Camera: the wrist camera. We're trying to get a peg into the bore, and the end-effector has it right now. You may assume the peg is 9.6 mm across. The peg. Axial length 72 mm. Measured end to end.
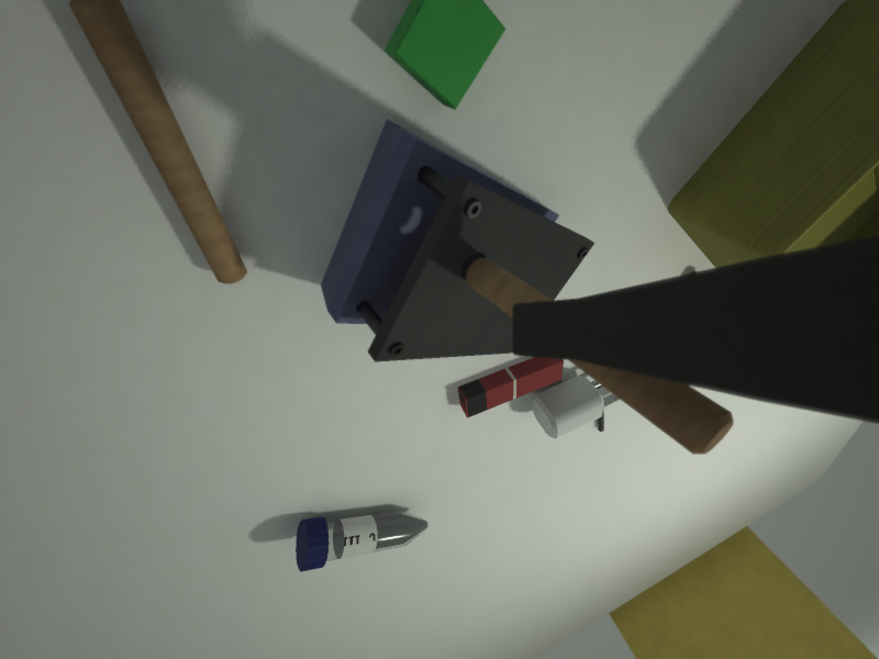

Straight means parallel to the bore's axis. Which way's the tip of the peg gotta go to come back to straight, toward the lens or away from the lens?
Toward
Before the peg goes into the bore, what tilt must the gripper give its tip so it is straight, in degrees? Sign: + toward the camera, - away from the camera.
+11°
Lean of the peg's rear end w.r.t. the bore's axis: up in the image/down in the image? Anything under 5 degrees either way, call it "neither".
neither
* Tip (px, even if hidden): [477, 271]
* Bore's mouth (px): [473, 266]
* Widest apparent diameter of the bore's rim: 32 px
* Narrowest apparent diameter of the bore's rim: 18 px
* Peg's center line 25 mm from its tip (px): [533, 310]
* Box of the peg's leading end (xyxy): [467, 260, 486, 282]
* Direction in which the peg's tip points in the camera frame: [-0.51, -0.51, 0.70]
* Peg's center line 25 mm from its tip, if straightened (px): [535, 321]
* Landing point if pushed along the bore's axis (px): [471, 266]
